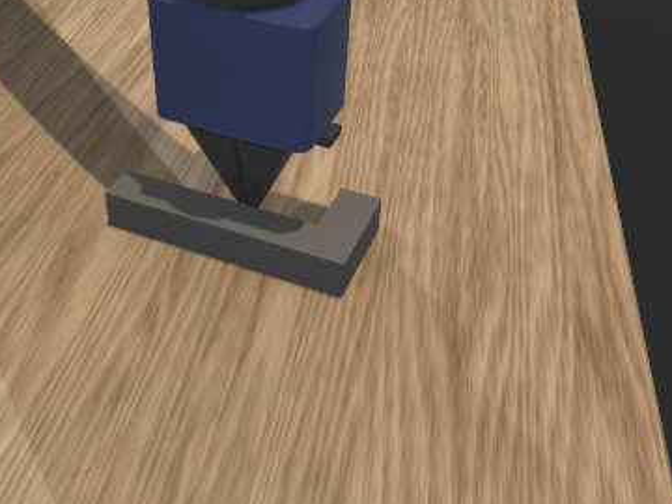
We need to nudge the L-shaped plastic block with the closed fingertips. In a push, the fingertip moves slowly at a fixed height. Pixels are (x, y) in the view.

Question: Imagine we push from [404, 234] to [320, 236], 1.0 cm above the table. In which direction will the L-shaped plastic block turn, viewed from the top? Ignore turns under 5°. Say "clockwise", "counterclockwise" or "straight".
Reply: straight
